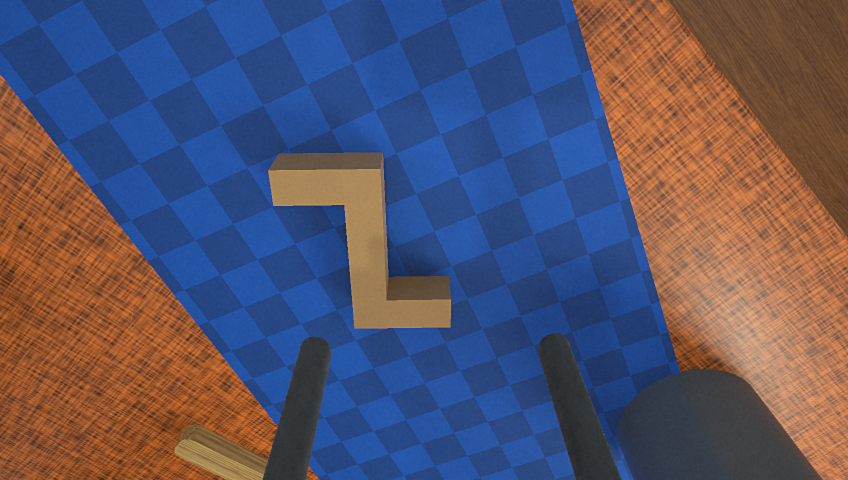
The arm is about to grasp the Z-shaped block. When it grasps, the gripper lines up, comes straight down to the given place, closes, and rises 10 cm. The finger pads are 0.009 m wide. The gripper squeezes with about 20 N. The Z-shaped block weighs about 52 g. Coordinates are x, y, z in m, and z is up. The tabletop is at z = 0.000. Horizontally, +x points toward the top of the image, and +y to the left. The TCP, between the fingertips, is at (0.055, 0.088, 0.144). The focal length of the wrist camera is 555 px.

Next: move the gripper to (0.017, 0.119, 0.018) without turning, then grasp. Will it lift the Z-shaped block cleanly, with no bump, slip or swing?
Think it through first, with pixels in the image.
Open fingertips: (308, 240) and (414, 239)
Their height above the table: 0.018 m
Way in: clear.
The fingers overlap it by 0.005 m from their tips.
Width at the pads: 0.017 m
Once gripped, the pads press on it head-on.
Weight: about 52 g
Center of mass: (368, 243), 0.006 m horizontally from the middle of where it's gripped
The pads can hold that.
Answer: Yes

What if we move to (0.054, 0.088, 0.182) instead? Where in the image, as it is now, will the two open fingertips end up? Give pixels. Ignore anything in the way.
(304, 479) and (576, 474)

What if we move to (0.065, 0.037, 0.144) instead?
(544, 309) and (756, 306)
